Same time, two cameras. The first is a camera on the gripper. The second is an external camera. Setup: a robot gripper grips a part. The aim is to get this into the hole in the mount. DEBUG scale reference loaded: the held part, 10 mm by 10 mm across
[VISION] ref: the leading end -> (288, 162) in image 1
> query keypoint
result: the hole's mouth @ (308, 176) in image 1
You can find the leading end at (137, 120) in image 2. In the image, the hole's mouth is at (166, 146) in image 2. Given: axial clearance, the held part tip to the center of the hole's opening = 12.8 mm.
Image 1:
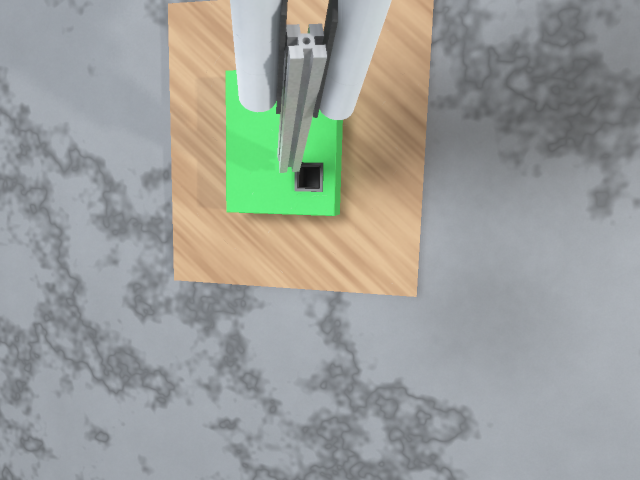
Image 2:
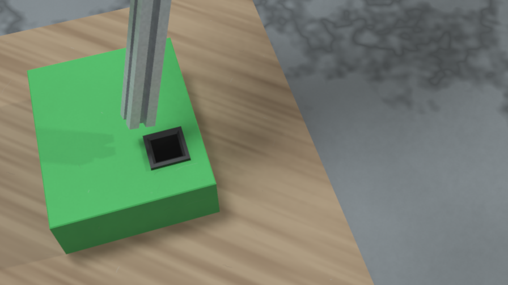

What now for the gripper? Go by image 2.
Tilt the part's tail end 17° to the left and 17° nearer to the camera, pivoting on its leading end. Turn it 10° clockwise, as seen from its tail end. Shift the part 7.8 mm to the right and 6.3 mm nearer to the camera. Then push it straight in.
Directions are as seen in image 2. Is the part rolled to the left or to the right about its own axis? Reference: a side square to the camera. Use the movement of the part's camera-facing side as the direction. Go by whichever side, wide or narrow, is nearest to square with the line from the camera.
right
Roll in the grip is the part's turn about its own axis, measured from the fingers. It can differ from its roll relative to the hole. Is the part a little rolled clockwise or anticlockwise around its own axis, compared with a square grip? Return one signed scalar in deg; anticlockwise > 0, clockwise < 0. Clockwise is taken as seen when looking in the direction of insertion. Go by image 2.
+10
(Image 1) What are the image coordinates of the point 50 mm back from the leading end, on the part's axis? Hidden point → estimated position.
(295, 115)
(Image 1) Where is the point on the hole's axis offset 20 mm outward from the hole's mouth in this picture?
(299, 174)
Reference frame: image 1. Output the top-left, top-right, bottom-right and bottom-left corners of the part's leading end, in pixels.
(277, 154), (296, 152), (299, 171), (279, 173)
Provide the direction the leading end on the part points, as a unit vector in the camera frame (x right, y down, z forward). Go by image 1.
[-0.14, 0.15, 0.98]
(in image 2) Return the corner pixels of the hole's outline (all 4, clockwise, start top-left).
(149, 139), (176, 132), (182, 154), (155, 161)
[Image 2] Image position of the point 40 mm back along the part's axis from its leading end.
(148, 23)
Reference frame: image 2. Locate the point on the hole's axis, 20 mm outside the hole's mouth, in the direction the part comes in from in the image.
(159, 116)
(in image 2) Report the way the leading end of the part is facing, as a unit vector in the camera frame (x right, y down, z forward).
[-0.19, 0.79, 0.58]
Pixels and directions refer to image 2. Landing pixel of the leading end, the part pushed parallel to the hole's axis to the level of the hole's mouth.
(143, 138)
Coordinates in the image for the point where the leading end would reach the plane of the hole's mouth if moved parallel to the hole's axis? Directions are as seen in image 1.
(294, 164)
